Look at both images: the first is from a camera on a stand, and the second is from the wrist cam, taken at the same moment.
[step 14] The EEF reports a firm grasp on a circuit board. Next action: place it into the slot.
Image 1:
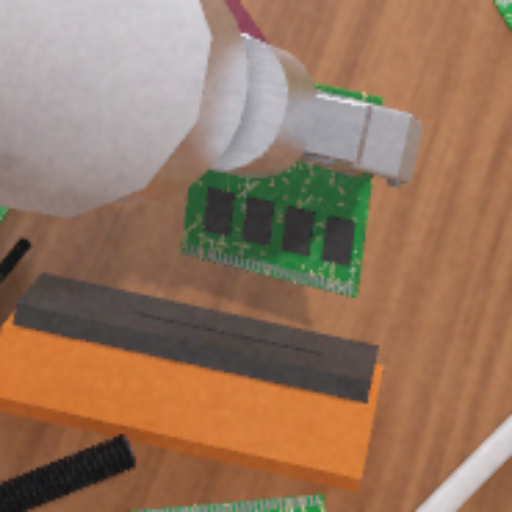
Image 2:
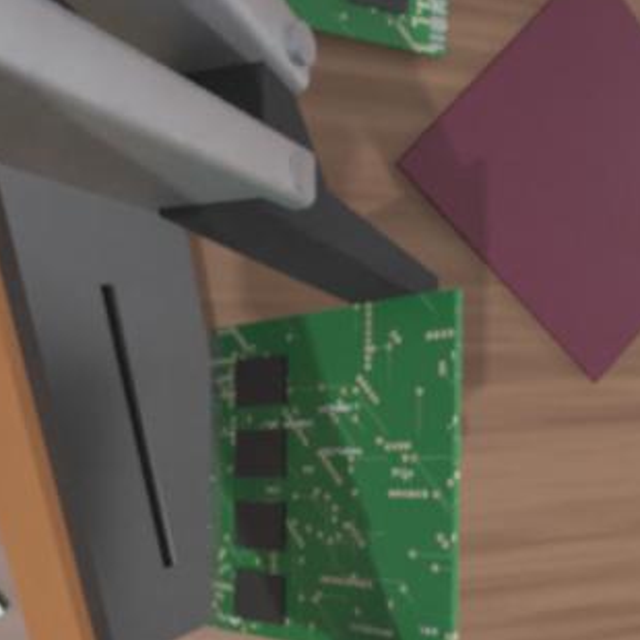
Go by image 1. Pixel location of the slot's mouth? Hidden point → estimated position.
(228, 333)
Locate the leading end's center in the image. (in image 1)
(267, 275)
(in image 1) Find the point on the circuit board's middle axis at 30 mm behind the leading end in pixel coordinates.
(278, 186)
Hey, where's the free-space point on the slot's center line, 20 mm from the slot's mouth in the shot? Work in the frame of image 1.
(238, 274)
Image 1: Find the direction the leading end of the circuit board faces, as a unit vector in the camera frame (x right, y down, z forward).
[-0.11, 0.98, 0.16]
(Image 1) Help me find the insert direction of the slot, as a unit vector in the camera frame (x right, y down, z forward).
[-0.18, 0.98, 0.13]
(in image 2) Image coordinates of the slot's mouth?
(139, 432)
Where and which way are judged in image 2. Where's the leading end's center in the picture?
(212, 478)
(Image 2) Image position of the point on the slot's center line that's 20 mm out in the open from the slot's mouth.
(198, 435)
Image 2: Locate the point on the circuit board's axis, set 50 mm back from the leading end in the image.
(386, 481)
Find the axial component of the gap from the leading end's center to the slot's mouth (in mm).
21.8 mm
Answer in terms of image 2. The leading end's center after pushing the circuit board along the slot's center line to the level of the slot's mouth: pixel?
(149, 473)
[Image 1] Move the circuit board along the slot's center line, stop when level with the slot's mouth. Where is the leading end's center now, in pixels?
(255, 339)
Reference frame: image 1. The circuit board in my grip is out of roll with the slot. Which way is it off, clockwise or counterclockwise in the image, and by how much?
Clockwise, by 15°.
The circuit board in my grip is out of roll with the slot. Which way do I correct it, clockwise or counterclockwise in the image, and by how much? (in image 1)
Counterclockwise, by 15°.
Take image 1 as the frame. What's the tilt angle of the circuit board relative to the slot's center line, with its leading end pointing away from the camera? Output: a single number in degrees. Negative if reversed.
+2
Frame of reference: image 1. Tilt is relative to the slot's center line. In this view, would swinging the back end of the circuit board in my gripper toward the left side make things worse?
Yes
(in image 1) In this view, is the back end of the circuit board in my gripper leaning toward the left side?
Yes
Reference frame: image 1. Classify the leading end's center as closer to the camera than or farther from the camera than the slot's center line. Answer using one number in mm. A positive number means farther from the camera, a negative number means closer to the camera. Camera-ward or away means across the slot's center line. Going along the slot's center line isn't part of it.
-0.6
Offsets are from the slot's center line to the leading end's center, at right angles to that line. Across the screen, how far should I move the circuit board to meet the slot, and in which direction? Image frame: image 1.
9.2 mm to the left
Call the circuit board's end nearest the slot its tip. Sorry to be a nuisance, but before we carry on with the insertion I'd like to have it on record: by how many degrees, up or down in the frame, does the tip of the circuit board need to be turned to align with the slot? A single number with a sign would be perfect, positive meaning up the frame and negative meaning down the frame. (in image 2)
+2°
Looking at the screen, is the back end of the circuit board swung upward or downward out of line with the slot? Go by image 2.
upward
